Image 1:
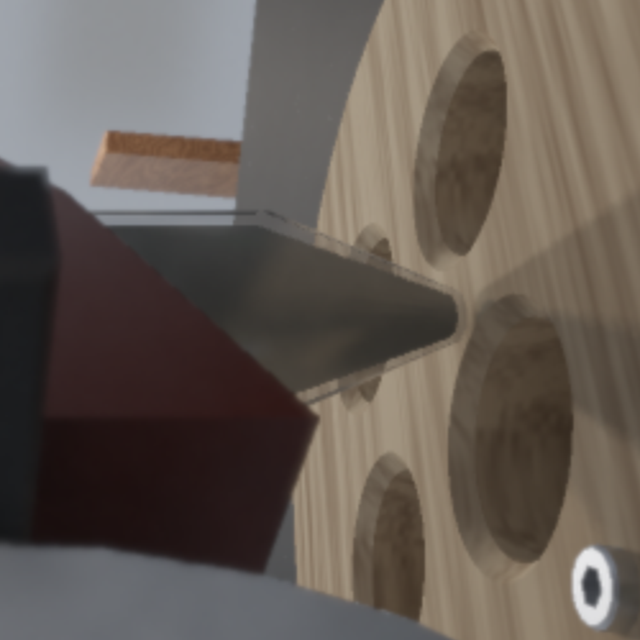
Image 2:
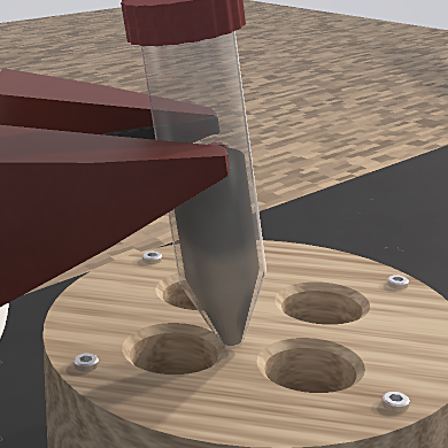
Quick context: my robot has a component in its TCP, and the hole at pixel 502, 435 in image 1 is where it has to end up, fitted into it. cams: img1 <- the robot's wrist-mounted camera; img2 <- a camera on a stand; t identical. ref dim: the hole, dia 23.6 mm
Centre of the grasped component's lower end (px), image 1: [454, 316]
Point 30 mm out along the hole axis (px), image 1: [185, 401]
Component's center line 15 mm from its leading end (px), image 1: [313, 316]
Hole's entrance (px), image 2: [174, 347]
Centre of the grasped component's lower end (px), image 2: [232, 343]
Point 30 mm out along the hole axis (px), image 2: [174, 243]
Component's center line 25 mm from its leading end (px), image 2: [220, 258]
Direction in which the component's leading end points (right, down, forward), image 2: [0.15, 0.94, 0.31]
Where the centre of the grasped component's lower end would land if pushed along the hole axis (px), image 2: [232, 349]
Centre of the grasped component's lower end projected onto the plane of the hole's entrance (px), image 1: [469, 317]
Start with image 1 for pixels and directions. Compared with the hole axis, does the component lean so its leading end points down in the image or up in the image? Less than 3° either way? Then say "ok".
Up
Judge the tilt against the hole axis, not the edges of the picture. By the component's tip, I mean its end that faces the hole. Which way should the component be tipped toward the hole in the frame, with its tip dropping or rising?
dropping
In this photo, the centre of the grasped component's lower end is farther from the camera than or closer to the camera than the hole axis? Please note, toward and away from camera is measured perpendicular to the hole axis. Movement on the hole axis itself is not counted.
Farther
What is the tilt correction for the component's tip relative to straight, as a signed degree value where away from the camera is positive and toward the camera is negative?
-7°
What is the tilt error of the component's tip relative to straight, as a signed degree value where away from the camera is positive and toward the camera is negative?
+7°
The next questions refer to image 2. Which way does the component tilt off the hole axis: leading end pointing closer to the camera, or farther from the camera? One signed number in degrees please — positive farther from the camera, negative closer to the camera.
1
